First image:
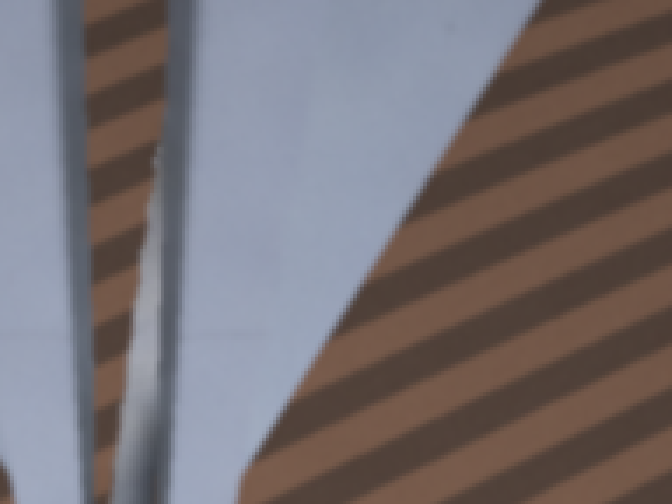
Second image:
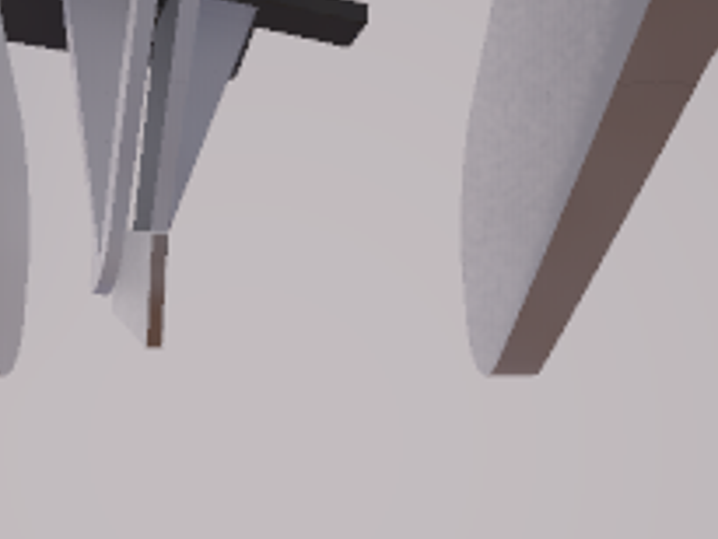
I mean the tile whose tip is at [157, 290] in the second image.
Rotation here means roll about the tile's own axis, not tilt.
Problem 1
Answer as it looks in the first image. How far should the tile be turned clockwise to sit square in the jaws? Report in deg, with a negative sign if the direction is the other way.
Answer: -7
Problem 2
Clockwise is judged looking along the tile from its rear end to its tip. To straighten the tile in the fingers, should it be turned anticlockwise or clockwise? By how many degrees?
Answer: 7° anticlockwise
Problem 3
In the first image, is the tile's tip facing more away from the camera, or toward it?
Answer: away
